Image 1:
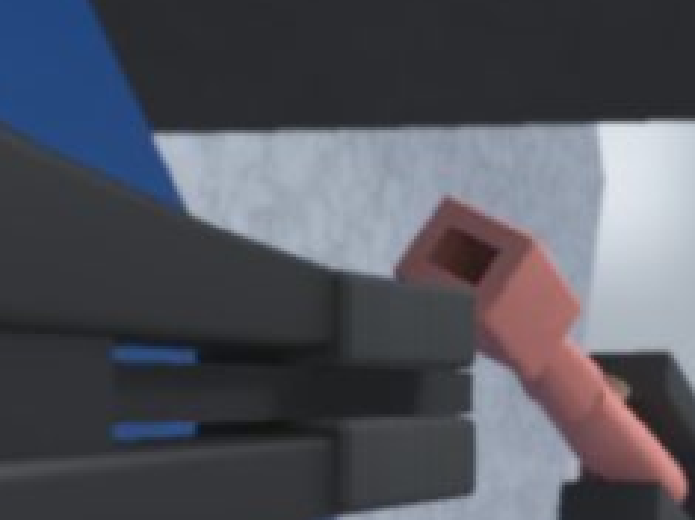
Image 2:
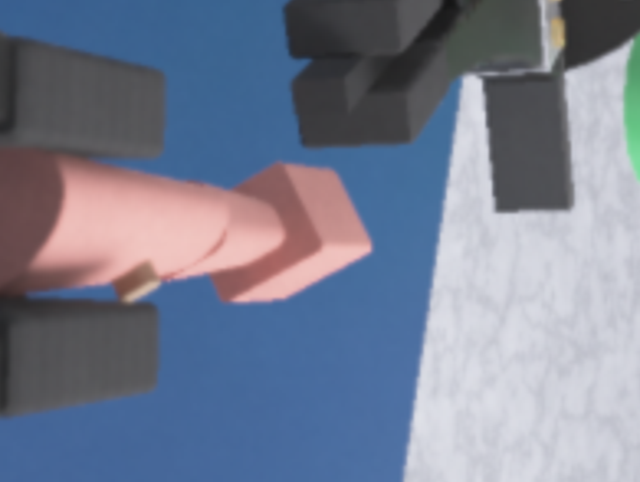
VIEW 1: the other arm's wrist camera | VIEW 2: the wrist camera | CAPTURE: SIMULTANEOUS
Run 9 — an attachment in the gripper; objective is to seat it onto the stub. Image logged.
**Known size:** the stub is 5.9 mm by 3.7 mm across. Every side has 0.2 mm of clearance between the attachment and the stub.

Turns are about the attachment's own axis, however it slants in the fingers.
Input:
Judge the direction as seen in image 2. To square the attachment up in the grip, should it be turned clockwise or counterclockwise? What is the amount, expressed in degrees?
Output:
29° clockwise

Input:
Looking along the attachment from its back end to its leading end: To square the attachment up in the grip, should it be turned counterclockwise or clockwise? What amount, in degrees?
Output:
29° clockwise

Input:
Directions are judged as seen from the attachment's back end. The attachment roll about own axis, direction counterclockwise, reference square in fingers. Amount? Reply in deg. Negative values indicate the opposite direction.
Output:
29
